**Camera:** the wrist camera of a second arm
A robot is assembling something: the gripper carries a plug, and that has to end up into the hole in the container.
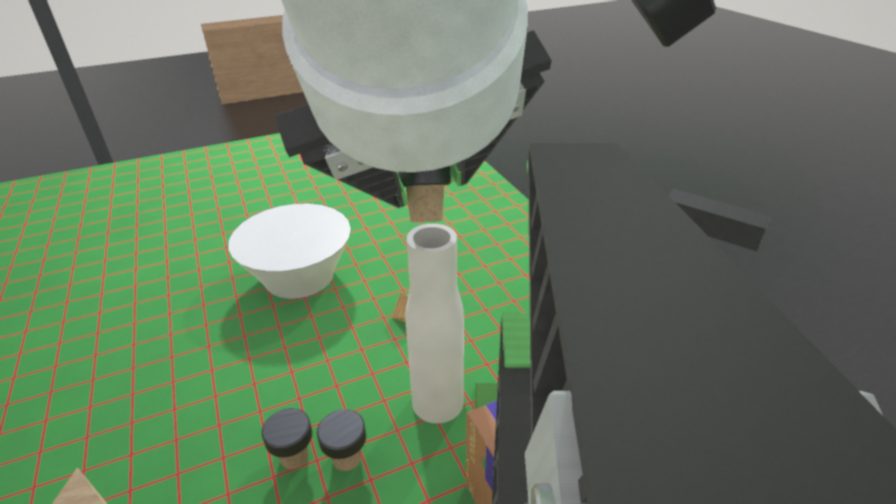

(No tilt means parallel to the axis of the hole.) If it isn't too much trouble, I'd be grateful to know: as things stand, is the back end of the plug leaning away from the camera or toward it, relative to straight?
Away

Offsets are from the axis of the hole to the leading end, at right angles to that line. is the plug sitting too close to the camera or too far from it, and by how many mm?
too far from the camera, 5.3 mm

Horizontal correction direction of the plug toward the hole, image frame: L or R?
R

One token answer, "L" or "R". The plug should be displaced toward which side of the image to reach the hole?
R
